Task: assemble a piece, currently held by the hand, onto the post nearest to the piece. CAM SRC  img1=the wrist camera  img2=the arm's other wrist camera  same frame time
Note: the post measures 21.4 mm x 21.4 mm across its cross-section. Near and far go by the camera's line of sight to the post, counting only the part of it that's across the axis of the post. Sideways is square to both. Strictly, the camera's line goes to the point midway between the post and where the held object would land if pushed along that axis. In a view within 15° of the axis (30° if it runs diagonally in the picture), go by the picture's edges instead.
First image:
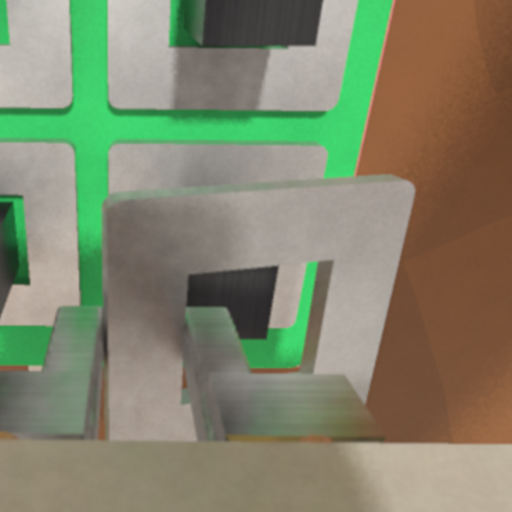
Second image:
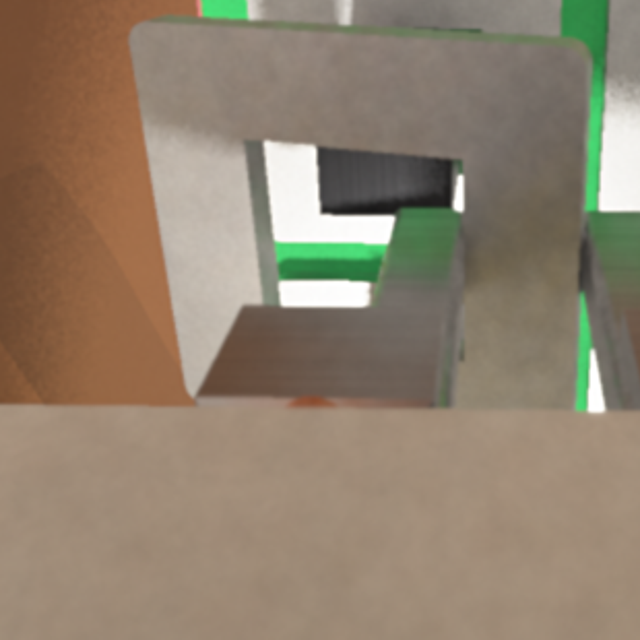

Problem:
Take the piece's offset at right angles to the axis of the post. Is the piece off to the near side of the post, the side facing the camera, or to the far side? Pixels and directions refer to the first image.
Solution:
near

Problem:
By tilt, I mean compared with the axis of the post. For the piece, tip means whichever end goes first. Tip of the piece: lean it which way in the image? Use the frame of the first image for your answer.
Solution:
Right

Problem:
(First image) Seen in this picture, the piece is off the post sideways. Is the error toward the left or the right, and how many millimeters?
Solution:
Toward the right, 2 mm

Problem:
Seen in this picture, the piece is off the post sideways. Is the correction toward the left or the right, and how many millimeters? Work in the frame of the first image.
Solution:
Toward the left, 2 mm

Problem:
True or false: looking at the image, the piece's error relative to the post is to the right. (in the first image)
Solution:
True
